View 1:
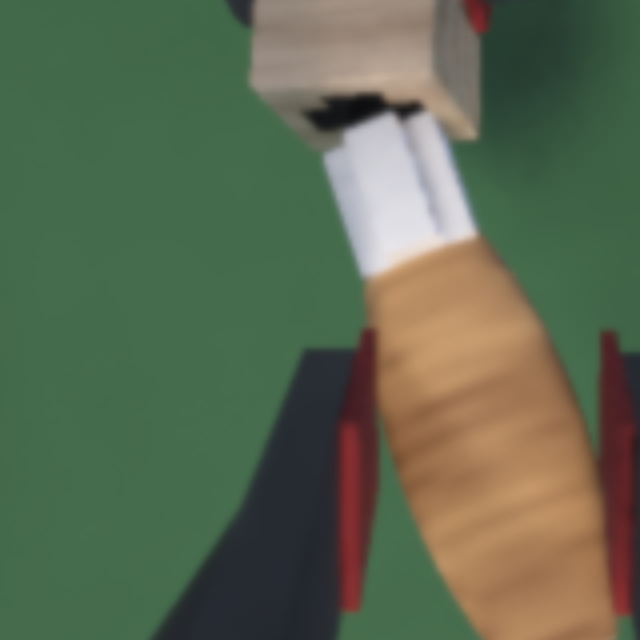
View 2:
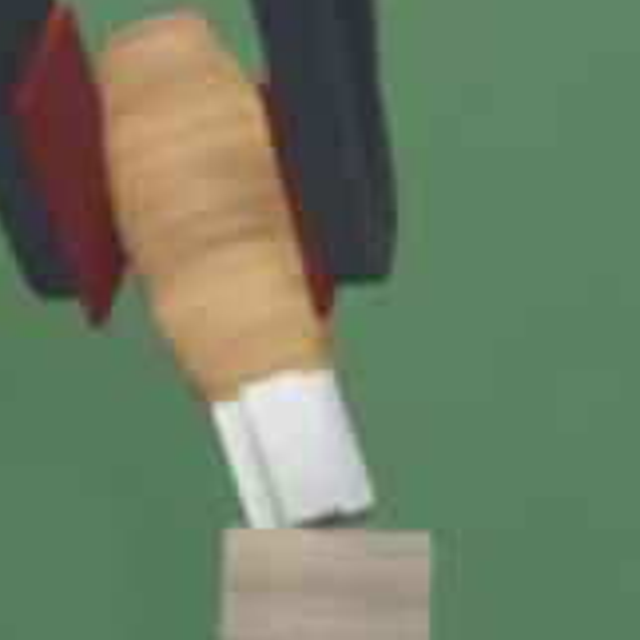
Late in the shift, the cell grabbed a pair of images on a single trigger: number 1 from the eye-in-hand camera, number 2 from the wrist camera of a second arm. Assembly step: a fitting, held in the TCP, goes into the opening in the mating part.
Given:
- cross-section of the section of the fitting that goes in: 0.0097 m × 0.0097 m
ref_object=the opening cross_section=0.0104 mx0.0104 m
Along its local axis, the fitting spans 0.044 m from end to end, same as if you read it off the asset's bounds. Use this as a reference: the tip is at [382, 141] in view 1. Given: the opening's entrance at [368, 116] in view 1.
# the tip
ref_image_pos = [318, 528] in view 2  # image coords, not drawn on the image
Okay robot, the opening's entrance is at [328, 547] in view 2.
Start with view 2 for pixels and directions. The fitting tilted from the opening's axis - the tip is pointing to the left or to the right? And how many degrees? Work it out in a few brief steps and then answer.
Tip at [318, 528]
30 mm back along its center line: [201, 184]
If it were straight, that would be at [329, 166]
The difference has a component of 126.8 px to the left
At about 12.32 px/mm, that's 126.8 / 12.32 = 10.3 mm
Its rear end leans asin(10.3 / 30) = 20° that way, so its tip points to the right
=> Right, 20°

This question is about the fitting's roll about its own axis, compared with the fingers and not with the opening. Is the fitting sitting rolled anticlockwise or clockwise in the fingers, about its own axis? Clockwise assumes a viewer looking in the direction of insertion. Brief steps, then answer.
Across its tip, its midline runs from [262, 546] to [373, 510]
Square in the fingers, that would run from [264, 548] to [371, 507]
So it's rolled about 13° anticlockwise
=> Anticlockwise

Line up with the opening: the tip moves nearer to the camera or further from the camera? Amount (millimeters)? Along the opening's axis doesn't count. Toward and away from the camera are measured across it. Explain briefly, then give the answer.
View 2: tip at [318, 528], opening at [328, 547]
View 1: tip at [382, 141], opening at [368, 116]
Let g be the gap along the axis, d the offset away from view 2's camera, and s the offset to the right in view 2
s ≈ -0.9 mm
In view 2 it looks 1.4 mm out along the axis: 0.98 g - 0.17 d = 1.4
In view 1 it looks 2.0 mm out along the axis: 0.93 g + 0.34 d + 0.12 s = 2.0
Solving: g = 1.7 mm, d = 1.6 mm
=> Nearer, 1.6 mm
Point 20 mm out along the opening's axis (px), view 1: [359, 352]
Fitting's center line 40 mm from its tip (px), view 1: [545, 602]
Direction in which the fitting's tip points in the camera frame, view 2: [0.32, 0.93, -0.16]
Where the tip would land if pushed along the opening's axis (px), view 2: [317, 550]
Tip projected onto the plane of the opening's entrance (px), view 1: [383, 122]

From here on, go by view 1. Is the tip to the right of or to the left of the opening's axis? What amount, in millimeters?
Right, 1.3 mm

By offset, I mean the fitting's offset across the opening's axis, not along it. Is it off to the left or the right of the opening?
right

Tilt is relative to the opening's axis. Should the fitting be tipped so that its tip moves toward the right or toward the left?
Its tip should move toward the right.

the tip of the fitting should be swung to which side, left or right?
right
